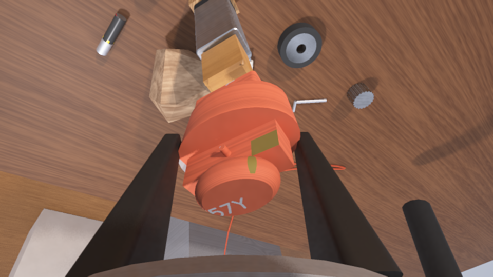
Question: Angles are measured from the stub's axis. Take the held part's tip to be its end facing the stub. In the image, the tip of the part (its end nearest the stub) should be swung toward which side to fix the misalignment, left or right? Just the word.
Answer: left
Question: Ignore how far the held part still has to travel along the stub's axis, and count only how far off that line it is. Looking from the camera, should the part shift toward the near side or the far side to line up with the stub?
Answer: Far side
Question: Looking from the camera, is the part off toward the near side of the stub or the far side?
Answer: Near side
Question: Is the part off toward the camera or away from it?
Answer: toward
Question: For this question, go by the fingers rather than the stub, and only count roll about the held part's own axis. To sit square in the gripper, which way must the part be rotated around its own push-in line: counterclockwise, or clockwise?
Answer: It must be rotated clockwise, by 30 degrees.
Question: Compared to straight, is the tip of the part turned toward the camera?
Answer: No
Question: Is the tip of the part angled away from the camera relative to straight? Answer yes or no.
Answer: yes
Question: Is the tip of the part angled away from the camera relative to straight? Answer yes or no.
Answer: yes
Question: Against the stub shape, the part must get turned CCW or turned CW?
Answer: CW
